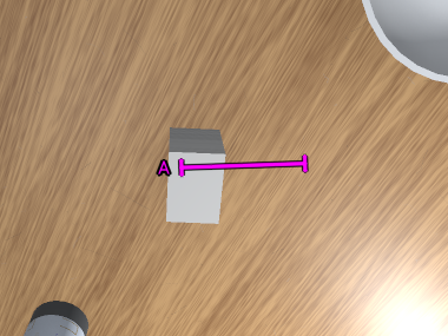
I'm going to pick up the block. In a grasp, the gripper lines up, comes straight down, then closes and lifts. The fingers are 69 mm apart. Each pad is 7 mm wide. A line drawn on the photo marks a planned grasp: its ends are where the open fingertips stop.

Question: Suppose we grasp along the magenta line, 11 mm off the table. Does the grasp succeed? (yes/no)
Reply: no
